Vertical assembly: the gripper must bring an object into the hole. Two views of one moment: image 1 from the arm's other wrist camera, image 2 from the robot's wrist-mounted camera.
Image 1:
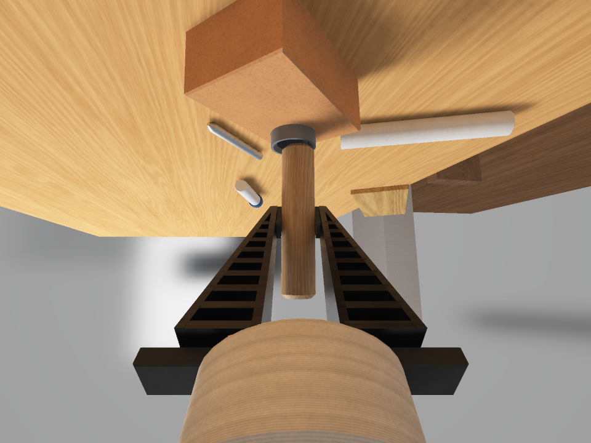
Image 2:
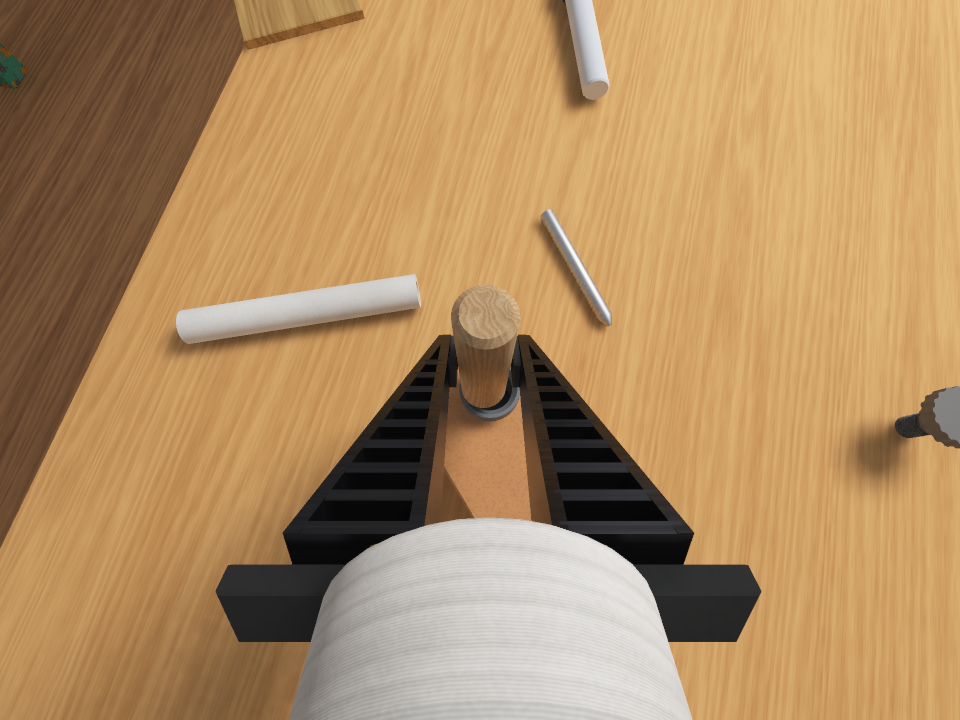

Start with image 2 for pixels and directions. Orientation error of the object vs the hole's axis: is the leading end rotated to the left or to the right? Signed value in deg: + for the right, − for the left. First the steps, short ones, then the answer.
Leading end at (483, 387)
50 mm back along its center line: (484, 348)
If it were straight, that would be at (480, 348)
The difference has a component of 4.0 px to the right
At about 3.35 px/mm, that's 4.0 / 3.35 = 1.2 mm
Its tail end leans asin(1.2 / 50) = 1° that way, so its leading end points to the left
So: -1
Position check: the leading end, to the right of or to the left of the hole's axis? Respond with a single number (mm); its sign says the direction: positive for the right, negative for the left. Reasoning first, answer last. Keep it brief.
Leading end at (483, 387), hole at (490, 387)
Gap along the axis ≈ 0.3 mm
Pushed straight in, it lands at (483, 387)
Its miss has a component of 6.4 px to the left
Scale that way ≈ 2.54 px/mm
Offset = 6.4 / 2.54 = 2.5 mm
So: -2.5
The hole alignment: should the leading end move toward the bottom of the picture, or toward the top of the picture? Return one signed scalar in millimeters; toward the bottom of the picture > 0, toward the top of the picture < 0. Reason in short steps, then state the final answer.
Leading end at (483, 387), hole at (490, 387)
Gap along the axis ≈ 0.3 mm
Pushed straight in, it lands at (483, 387)
Its miss has a component of 0.1 px toward the bottom of the picture
Scale that way ≈ 2.48 px/mm
Offset = 0.1 / 2.48 = 0.0 mm
So: 0.0
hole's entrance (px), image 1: (293, 147)
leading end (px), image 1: (298, 148)
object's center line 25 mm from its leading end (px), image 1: (298, 193)
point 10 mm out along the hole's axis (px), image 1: (293, 165)
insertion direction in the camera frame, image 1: [-0.02, -0.99, 0.16]
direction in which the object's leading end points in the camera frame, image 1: [0.00, -0.99, 0.16]
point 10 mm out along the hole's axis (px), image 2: (489, 381)
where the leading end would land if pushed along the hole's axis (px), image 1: (298, 147)
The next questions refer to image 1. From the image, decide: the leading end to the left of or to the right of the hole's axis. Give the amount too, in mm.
2.5 mm right
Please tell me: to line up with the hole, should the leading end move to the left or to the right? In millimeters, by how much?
2.5 mm left
